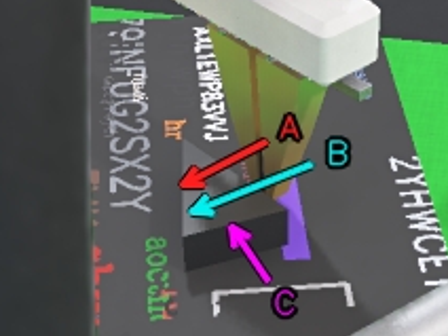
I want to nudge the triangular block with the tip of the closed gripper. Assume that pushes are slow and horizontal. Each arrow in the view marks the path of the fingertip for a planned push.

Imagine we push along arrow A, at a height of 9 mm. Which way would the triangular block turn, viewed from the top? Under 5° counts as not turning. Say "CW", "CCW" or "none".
CCW
